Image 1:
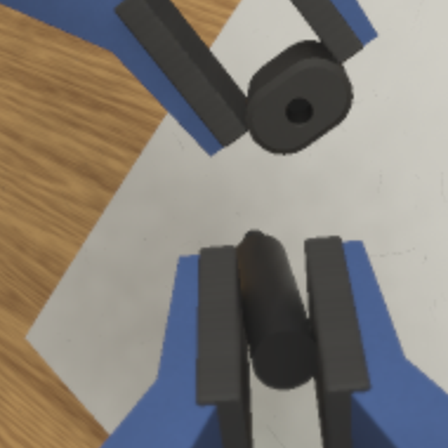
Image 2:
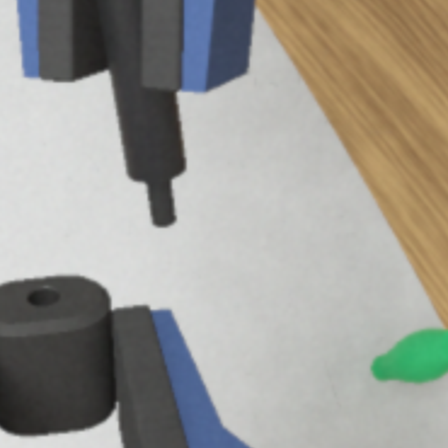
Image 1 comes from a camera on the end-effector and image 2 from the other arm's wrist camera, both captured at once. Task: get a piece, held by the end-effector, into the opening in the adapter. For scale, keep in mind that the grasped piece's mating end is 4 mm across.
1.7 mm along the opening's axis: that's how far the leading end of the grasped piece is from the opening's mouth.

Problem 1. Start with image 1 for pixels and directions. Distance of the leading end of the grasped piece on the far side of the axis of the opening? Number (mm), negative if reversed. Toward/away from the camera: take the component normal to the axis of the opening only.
22.6
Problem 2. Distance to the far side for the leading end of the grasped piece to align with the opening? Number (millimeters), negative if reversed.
-22.6
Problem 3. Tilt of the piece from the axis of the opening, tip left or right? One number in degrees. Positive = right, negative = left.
-6
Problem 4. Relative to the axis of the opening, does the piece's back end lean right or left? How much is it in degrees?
Right, 6°
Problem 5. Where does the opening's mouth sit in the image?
(299, 112)
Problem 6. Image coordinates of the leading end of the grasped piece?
(254, 239)
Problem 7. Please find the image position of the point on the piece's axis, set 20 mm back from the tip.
(266, 286)
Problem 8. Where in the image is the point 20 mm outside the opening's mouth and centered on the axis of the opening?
(304, 144)
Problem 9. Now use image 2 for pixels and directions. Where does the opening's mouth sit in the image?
(43, 296)
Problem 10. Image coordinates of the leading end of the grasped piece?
(164, 221)
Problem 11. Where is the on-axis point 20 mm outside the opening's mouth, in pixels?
(29, 172)
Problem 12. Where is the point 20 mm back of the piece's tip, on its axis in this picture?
(146, 102)
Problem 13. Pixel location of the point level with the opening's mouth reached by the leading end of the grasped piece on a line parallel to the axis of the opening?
(164, 231)
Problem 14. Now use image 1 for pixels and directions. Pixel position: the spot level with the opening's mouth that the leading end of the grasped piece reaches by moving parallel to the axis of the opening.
(254, 235)
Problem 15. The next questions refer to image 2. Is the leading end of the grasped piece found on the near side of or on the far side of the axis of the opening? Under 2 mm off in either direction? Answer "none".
Far side
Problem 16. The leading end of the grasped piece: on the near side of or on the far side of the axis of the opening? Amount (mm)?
Far side, 15.4 mm
